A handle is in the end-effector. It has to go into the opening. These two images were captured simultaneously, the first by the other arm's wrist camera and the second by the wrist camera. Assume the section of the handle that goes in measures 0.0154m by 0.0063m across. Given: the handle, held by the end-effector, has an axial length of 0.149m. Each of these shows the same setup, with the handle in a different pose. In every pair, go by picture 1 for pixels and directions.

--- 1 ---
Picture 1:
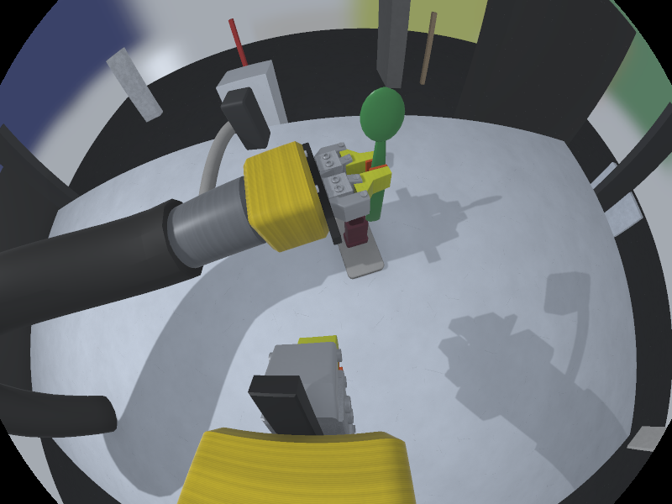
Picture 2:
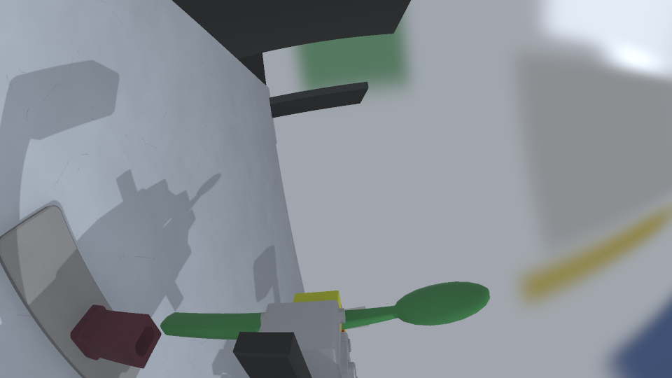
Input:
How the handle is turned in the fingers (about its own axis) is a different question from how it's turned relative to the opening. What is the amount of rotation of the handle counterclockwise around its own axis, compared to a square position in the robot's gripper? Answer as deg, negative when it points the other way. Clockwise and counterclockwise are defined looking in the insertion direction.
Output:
-10

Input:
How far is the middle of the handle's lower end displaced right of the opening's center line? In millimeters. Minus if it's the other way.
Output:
16.8

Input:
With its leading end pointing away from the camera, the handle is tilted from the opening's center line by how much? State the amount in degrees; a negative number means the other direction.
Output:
0

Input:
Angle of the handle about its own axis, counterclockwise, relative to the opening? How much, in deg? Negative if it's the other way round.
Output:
-10

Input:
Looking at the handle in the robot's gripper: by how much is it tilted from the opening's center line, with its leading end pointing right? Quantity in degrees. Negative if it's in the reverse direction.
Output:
1

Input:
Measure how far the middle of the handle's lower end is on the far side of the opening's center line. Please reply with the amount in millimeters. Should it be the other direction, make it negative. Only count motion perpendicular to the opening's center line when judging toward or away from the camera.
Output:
3.0
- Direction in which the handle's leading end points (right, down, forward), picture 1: [0.08, 0.37, 0.93]

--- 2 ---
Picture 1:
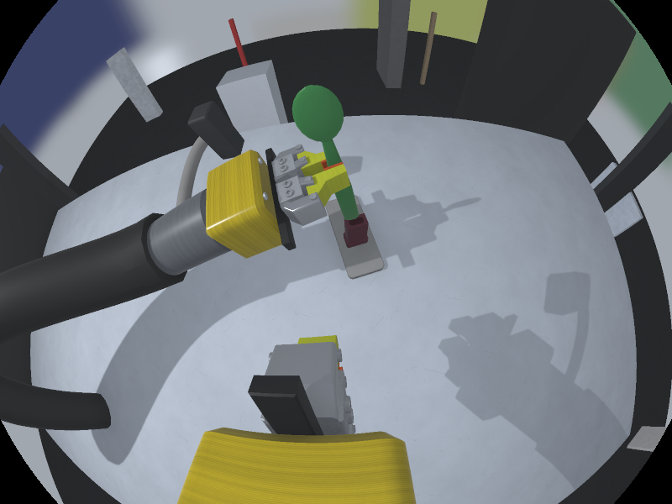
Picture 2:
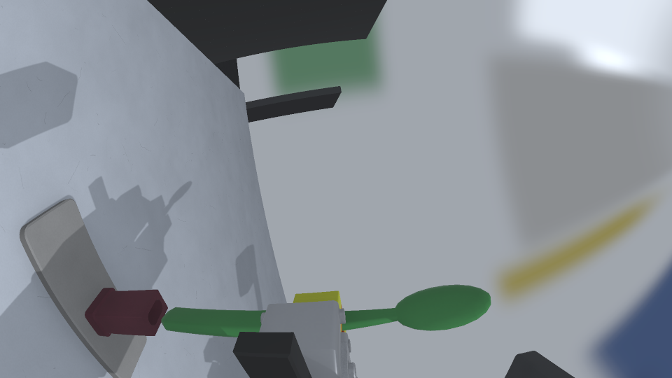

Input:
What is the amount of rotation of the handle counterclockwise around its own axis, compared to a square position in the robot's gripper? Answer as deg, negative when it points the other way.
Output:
-7

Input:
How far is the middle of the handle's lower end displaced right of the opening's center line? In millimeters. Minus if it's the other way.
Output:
-4.6

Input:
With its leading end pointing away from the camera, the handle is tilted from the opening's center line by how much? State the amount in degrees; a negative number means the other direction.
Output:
3

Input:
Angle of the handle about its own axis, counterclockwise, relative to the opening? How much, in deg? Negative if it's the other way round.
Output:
-7

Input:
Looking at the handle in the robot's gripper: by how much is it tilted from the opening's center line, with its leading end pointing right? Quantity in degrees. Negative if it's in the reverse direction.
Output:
8

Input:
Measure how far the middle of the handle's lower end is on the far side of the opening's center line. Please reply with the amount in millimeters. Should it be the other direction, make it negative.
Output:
-1.4
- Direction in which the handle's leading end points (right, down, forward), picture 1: [0.20, 0.33, 0.92]

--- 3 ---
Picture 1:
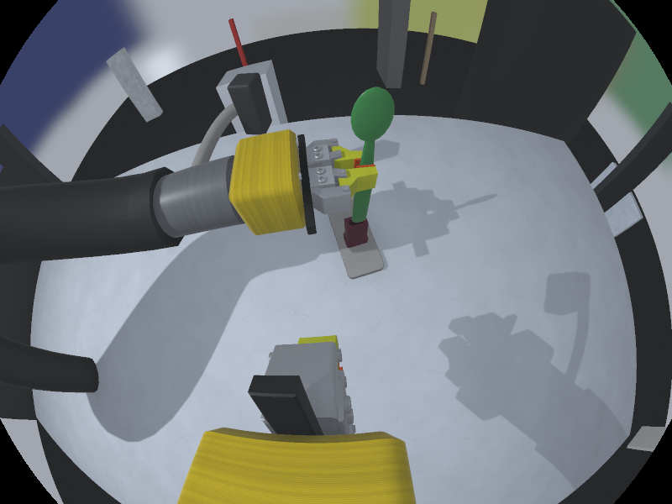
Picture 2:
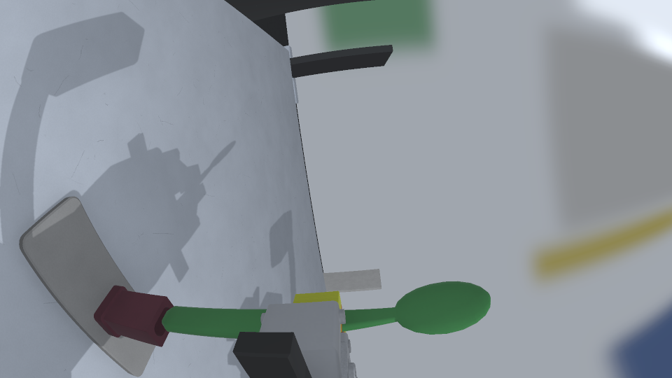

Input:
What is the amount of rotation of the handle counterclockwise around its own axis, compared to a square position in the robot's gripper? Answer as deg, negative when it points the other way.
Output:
4

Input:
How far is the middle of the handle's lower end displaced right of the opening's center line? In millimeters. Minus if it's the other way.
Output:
2.5

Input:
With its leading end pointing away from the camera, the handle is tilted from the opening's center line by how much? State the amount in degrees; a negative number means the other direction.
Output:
-1

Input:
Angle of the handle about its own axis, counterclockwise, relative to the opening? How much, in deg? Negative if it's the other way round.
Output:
-4

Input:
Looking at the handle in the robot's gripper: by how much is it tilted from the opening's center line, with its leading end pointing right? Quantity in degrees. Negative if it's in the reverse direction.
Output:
-3

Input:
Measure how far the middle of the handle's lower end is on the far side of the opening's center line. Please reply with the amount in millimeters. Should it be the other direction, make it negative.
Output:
0.8
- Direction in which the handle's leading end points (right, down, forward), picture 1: [0.01, 0.38, 0.92]
